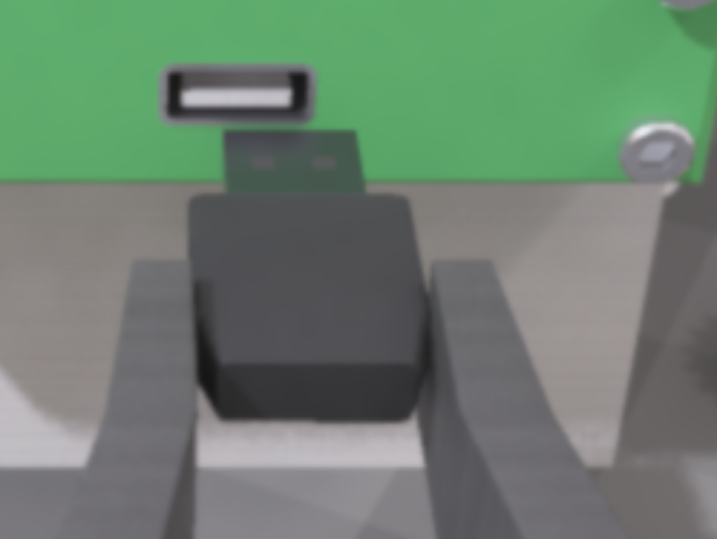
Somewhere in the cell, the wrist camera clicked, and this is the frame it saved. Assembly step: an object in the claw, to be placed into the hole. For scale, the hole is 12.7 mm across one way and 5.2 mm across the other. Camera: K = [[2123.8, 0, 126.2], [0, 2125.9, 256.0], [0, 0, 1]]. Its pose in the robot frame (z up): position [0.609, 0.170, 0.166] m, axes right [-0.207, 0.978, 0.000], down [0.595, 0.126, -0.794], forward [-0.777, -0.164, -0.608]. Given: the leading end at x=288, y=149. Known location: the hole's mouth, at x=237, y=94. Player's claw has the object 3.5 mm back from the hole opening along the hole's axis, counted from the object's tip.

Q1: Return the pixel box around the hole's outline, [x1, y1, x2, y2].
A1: [166, 70, 309, 119]
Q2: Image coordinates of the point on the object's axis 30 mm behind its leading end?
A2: x=311, y=357
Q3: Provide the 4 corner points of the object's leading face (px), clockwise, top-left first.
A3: x=221, y=128, x=357, y=128, x=353, y=171, x=220, y=171
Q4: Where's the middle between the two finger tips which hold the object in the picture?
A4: x=306, y=338
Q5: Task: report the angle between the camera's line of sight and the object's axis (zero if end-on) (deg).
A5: 33°
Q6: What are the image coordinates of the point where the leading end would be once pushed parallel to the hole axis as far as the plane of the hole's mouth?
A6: x=285, y=128
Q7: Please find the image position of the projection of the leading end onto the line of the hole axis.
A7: x=239, y=116
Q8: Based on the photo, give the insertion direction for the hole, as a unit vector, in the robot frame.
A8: [-0.98, -0.21, 0.00]
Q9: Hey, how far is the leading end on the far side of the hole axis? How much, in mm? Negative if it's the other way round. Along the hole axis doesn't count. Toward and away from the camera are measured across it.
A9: 4.1
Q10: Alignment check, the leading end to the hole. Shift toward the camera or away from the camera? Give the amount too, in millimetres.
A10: toward, 4.1 mm
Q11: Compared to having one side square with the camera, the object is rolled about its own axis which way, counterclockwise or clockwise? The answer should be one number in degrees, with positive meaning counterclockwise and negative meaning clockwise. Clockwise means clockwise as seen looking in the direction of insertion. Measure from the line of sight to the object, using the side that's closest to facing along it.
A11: -8
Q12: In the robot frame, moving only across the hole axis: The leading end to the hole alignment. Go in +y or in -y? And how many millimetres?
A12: -y, 4.4 mm
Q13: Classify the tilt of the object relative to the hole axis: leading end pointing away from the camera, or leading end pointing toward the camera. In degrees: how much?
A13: away, 2°
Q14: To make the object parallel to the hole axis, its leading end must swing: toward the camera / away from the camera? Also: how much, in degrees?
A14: toward, 2°
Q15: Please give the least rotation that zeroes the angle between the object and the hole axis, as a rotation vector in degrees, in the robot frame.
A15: [0, 2, 0]
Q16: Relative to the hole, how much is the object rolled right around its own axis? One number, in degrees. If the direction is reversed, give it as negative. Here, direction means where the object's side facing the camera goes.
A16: 0
